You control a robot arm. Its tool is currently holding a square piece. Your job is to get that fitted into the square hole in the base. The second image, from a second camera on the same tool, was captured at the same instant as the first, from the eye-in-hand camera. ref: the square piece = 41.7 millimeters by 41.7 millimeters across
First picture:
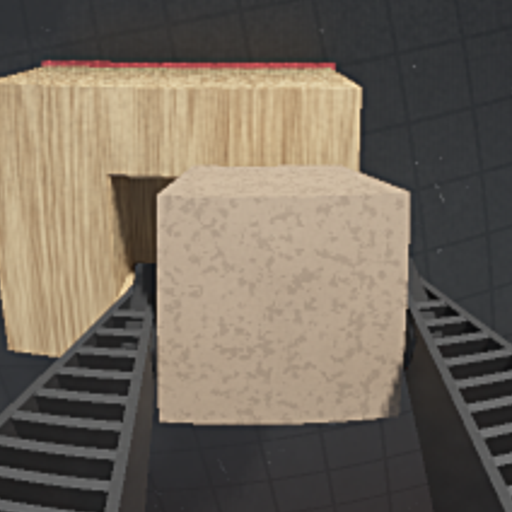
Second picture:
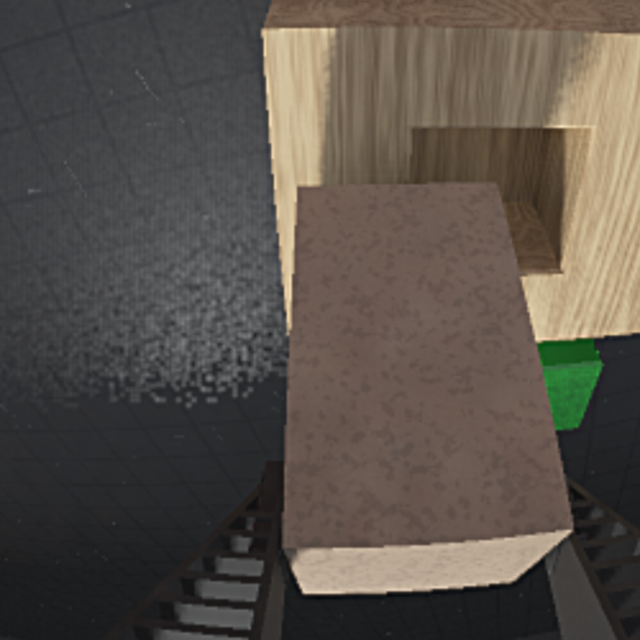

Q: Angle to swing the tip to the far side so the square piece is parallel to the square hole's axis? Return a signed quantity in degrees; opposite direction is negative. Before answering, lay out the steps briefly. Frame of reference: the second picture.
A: Tip at [393, 249]
50 mm back along its center line: [410, 454]
If it were straight, that would be at [413, 430]
The difference has a component of 27.8 px to the far side
At about 3.06 px/mm, that's 27.8 / 3.06 = 9.1 mm
Its tail end leans asin(9.1 / 50) = 10° that way, so its tip points to the near side
Answer: 10
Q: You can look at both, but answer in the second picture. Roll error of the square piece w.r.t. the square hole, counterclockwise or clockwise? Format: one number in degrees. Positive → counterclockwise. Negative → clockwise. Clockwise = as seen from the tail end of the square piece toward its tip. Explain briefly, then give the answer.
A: Across its tip, its midline runs from [303, 251] to [482, 247]
Matched to the square hole, that would run from [303, 251] to [482, 247]
So it's rolled about 0°
Answer: 0
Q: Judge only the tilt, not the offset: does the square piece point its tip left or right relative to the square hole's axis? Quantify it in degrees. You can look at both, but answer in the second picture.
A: right, 3°
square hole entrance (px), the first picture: [181, 245]
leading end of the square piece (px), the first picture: [266, 237]
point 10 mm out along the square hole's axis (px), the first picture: [178, 258]
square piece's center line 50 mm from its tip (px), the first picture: [275, 283]
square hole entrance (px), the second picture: [495, 208]
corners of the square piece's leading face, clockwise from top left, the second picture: [297, 185], [496, 182], [470, 299], [308, 303]
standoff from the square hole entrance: 7.4 mm
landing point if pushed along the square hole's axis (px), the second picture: [391, 229]
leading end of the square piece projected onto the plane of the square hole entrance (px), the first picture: [265, 228]
